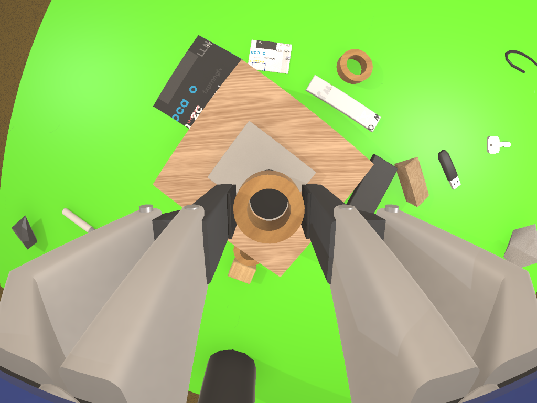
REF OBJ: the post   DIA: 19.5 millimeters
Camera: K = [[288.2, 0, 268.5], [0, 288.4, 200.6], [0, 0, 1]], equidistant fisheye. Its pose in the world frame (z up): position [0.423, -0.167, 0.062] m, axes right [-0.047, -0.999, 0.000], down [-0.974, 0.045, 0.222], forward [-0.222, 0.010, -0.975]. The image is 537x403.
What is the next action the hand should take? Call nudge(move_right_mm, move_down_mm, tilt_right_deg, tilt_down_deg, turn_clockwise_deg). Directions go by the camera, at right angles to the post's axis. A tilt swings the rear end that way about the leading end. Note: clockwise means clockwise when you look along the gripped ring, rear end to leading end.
nudge(0.0, -0.3, 0, 0, 0)

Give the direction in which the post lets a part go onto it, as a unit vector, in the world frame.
[0.00, 0.00, -1.00]

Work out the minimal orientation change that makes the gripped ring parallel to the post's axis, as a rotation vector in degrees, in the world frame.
[0, 0, 0]

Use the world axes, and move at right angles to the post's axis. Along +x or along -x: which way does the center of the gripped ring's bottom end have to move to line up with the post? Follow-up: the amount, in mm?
+x, 0.3 mm

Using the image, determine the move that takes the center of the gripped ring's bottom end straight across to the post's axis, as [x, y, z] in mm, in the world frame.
[0.3, 0.0, 0.0]

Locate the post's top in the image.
(268, 200)

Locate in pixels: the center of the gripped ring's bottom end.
(268, 201)

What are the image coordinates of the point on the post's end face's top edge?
(268, 182)

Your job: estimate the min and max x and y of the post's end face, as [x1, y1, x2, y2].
[250, 182, 287, 219]

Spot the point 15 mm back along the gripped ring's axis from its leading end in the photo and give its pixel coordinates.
(268, 209)

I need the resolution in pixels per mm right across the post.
1.9

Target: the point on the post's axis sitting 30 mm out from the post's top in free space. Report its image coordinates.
(268, 217)

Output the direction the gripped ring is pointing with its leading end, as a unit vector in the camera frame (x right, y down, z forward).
[0.00, -0.22, 0.97]

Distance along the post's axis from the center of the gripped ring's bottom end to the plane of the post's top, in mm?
Unclear from nearly end-on: probably 0 to 7 mm. A side view would help.

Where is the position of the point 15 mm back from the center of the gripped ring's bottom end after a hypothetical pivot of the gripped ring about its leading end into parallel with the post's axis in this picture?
(268, 209)

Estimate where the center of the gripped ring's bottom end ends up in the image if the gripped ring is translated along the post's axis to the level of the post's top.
(268, 201)

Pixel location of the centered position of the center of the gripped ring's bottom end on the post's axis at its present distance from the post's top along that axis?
(268, 201)
